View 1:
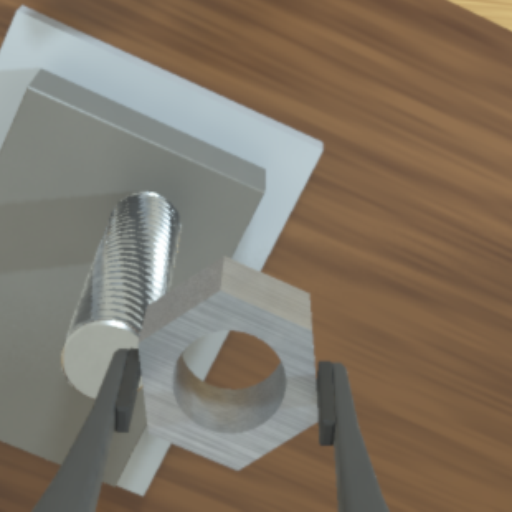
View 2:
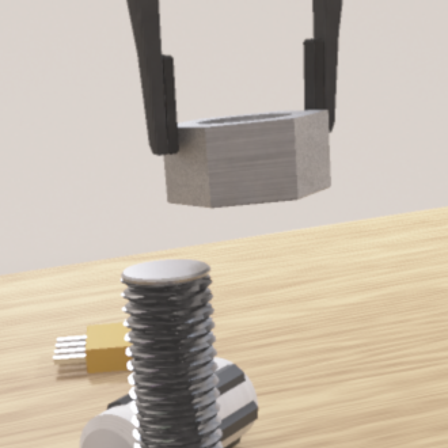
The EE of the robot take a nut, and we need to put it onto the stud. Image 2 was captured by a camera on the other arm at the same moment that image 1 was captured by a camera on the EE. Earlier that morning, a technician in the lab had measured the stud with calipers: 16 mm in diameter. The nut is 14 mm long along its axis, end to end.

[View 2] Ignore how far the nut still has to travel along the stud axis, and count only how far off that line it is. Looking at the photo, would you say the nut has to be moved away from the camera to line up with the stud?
No

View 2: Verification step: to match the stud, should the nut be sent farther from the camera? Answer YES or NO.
NO

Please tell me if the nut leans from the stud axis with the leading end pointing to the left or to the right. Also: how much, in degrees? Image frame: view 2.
right, 1°

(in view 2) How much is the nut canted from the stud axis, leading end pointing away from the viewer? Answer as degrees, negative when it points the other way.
-2

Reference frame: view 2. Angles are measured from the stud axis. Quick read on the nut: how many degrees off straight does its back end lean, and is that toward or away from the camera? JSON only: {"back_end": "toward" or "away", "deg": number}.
{"back_end": "away", "deg": 2}
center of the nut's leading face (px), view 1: [232, 341]
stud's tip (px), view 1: [106, 362]
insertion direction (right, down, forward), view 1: [-0.01, -0.30, 0.95]
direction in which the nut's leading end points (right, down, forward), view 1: [-0.01, -0.26, 0.97]
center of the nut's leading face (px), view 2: [249, 195]
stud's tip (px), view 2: [165, 268]
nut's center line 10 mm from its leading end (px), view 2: [245, 139]
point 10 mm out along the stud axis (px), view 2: [161, 210]
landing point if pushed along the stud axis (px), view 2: [251, 241]
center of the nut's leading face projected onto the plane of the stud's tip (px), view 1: [234, 316]

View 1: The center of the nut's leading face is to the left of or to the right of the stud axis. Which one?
right

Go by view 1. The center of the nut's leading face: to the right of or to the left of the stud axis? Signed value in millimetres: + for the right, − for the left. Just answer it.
19.6
